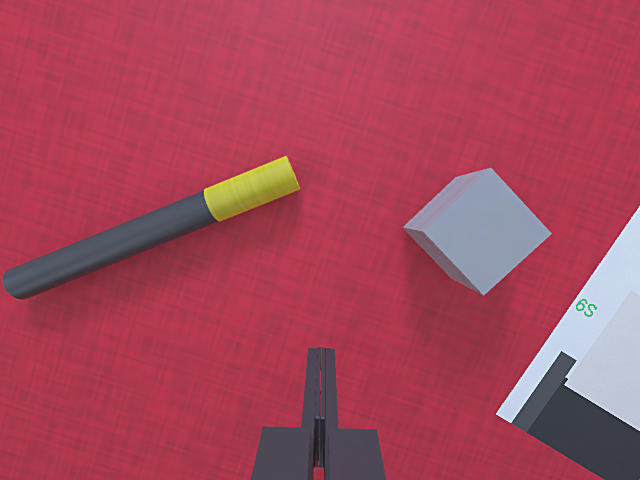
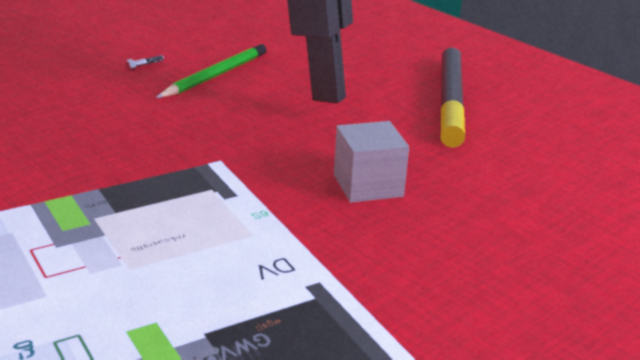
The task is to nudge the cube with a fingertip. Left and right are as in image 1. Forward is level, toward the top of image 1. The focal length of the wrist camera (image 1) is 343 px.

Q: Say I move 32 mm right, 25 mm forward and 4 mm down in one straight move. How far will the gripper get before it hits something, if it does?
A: All the way
